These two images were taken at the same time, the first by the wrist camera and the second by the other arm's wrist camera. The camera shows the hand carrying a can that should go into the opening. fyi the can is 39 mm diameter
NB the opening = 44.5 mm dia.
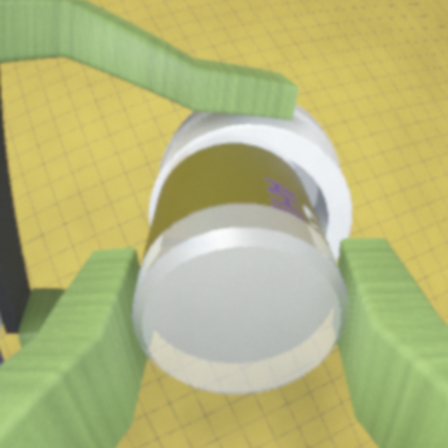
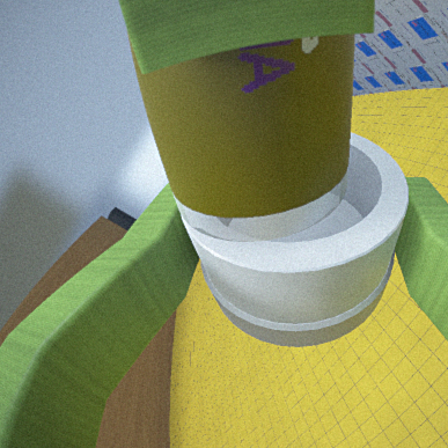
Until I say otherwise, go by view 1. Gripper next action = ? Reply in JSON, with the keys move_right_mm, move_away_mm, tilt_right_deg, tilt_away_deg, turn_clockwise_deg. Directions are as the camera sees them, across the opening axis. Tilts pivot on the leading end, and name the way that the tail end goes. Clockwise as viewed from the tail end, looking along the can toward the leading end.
{"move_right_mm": 5.5, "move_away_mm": 7.8, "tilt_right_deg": -4, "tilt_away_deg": 0, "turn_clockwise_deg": 0}

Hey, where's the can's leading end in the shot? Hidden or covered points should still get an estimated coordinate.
(231, 201)

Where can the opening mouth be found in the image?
(250, 224)

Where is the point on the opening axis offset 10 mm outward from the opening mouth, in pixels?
(251, 242)

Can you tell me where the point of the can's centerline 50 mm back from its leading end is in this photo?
(242, 327)

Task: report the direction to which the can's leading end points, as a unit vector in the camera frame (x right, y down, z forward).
[-0.09, -0.68, 0.73]

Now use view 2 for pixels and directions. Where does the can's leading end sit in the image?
(261, 187)

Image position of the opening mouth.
(293, 174)

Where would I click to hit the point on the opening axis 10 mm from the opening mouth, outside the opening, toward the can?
(291, 139)

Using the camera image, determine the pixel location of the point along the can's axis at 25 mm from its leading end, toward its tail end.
(247, 81)

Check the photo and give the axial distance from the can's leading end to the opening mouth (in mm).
1.2 mm

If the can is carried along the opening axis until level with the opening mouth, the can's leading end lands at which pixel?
(262, 191)

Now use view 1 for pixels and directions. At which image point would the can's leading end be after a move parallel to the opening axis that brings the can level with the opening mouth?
(231, 199)
